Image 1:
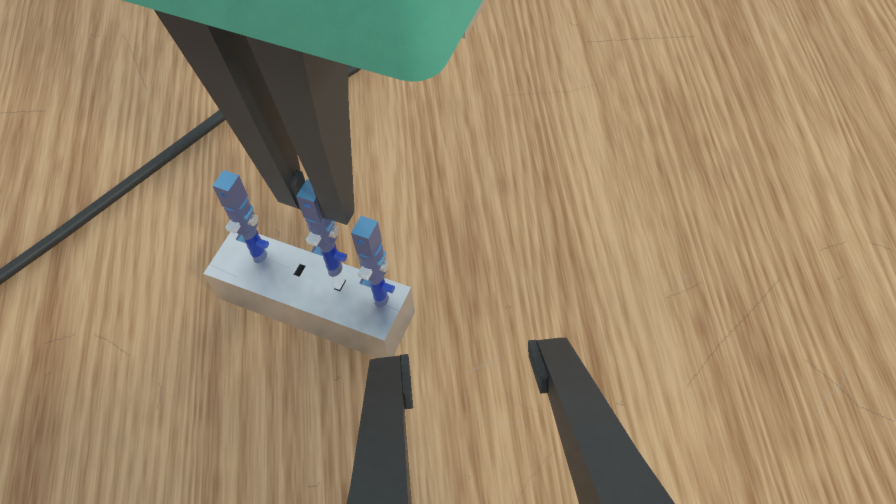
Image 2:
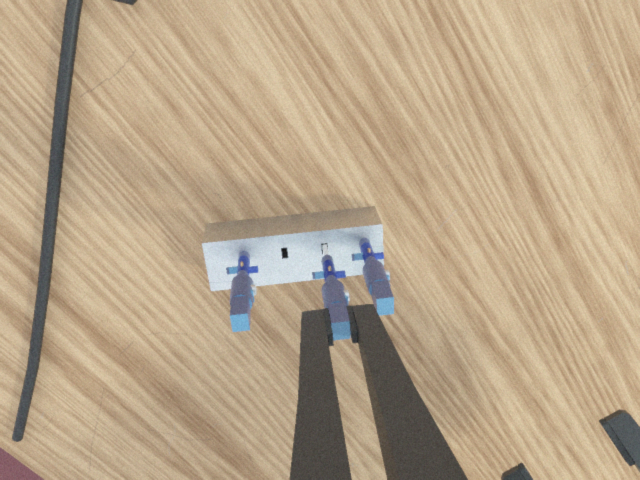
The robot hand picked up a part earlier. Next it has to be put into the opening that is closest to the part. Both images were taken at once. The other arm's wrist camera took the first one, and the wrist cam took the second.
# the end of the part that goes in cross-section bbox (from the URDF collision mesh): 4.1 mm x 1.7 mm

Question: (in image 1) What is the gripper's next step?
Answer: It's lined up and straight, so slide it straight in.

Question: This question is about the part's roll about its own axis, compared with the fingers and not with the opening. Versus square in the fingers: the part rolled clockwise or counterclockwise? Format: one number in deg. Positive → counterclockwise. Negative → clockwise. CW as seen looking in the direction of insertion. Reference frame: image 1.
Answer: 0
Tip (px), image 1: [340, 284]
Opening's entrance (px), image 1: [340, 284]
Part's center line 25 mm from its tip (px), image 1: [327, 246]
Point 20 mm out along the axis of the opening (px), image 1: [330, 254]
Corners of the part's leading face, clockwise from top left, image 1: [340, 278], [344, 280], [339, 290], [335, 288]
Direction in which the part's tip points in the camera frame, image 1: [0.04, 0.52, 0.85]
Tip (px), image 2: [324, 248]
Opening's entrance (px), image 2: [324, 248]
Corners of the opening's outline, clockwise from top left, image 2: [321, 244], [327, 243], [327, 253], [322, 254]
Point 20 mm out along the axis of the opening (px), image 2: [329, 274]
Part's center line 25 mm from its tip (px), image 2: [331, 281]
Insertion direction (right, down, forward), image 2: [-0.09, -0.45, 0.89]
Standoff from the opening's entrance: 0 mm
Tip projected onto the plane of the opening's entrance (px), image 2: [324, 248]
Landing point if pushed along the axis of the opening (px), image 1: [340, 284]
